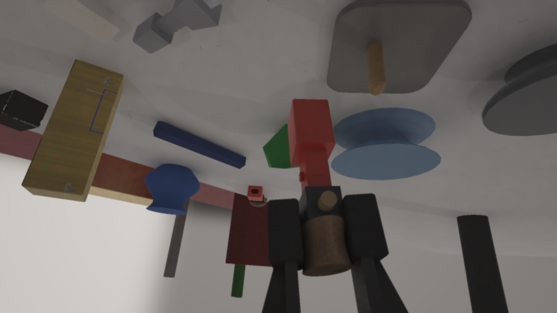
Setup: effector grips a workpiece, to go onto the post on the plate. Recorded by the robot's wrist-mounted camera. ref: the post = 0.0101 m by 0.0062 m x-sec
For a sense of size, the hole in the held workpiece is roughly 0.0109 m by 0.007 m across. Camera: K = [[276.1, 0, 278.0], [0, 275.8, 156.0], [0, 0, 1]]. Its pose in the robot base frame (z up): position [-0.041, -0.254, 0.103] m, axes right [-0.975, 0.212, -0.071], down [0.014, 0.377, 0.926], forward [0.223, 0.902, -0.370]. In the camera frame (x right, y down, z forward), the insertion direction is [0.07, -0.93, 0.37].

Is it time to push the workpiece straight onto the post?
No. Swing the workpiece's rear end 8.3 degrees left and 7.2 degrees away from the camera, pivoting on its leading end. Roll it 8.8 degrees counterclockwise, as seen from its rear end. Shift the workpiece 31.2 mm right and 3.2 mm toward the camera. Then push it straight on.
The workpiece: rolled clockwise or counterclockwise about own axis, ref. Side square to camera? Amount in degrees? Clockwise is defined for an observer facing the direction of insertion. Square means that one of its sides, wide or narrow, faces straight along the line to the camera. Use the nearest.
14.5 degrees clockwise
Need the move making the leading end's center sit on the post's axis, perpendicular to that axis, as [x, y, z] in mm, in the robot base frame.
[-31.2, -3.3, 0.0]
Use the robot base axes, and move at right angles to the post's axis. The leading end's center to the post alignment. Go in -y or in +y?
-y
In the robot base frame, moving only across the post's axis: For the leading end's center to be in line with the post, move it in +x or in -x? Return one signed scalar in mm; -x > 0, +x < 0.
31.2
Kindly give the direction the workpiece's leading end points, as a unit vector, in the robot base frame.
[0.14, 0.12, -0.98]
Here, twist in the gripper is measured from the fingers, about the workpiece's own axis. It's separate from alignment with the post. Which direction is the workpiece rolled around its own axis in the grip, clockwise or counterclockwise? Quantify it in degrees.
8.8 degrees clockwise
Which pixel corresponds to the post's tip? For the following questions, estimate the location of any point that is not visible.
(377, 90)
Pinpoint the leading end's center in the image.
(306, 113)
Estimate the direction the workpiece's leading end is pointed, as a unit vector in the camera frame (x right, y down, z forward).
[-0.04, -0.86, 0.51]
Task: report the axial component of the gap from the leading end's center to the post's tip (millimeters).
7.6
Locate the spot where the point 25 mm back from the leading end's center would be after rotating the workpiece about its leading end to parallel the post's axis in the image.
(304, 163)
